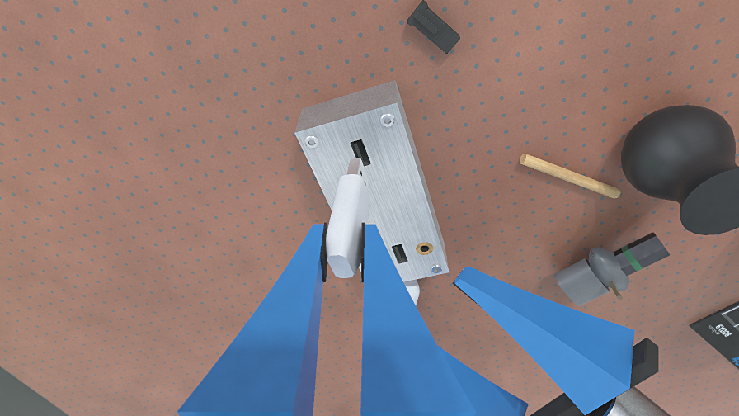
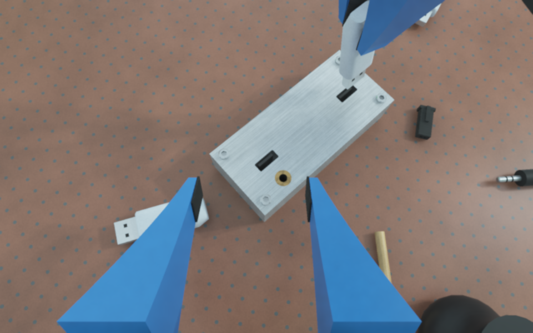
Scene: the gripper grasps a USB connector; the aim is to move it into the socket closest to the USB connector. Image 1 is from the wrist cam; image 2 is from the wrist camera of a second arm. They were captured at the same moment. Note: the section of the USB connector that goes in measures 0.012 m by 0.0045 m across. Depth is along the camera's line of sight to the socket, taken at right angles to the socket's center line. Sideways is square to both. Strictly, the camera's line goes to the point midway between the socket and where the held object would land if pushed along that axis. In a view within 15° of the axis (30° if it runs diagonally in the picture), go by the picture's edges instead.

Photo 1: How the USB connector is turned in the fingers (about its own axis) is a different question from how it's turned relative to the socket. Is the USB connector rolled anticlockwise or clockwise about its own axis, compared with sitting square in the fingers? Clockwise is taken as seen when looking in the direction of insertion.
anticlockwise
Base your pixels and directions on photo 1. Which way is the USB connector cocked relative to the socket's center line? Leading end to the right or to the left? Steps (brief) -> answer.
Leading end at (359, 169)
30 mm back along its center line: (348, 225)
If it were straight, that would be at (356, 216)
The difference has a component of 7.1 px to the left
At about 2.88 px/mm, that's 7.1 / 2.88 = 2.5 mm
Its back end leans asin(2.5 / 30) = 5° that way, so its leading end points to the right
Final answer: right
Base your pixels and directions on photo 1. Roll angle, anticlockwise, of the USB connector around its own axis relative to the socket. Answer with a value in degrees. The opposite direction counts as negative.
-4
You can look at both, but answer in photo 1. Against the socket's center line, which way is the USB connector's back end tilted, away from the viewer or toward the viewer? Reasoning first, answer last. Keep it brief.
Leading end at (359, 169)
30 mm back along its center line: (348, 225)
If it were straight, that would be at (356, 216)
The difference has a component of 9.6 px away from the viewer
At about 2.23 px/mm, that's 9.6 / 2.23 = 4.3 mm
Its back end leans asin(4.3 / 30) = 8° that way, so its leading end points toward the viewer
Final answer: away
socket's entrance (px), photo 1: (360, 153)
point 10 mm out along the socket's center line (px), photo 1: (359, 166)
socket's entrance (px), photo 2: (346, 93)
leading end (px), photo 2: (353, 80)
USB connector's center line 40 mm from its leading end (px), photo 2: (361, 26)
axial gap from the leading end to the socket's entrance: 12.9 mm
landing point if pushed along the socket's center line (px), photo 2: (347, 92)
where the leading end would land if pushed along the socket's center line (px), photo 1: (360, 153)
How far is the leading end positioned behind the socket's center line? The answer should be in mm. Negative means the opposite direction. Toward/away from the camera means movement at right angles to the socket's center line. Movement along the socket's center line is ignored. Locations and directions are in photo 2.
0.2
